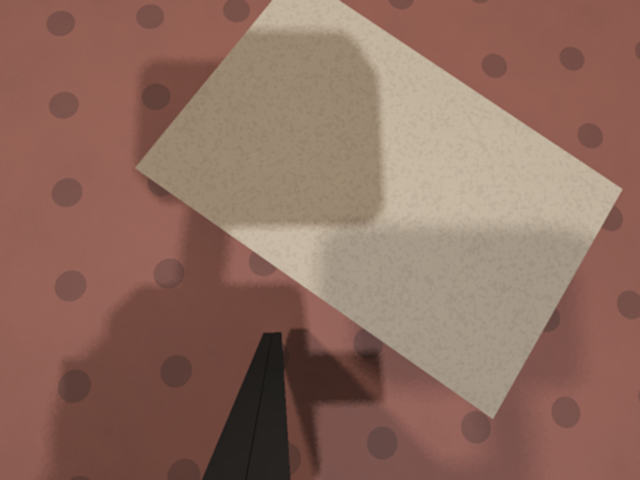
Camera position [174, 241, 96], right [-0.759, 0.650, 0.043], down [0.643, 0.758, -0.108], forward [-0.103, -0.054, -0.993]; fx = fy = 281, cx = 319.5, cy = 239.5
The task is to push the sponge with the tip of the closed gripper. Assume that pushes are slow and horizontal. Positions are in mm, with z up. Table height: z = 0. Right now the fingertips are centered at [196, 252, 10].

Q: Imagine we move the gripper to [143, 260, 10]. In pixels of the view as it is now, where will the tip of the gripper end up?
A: [419, 250]

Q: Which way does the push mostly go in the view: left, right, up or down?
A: right

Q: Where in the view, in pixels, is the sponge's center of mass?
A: [373, 194]

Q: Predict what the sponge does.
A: It slides, and turns counterclockwise by about 25° (seen from above).
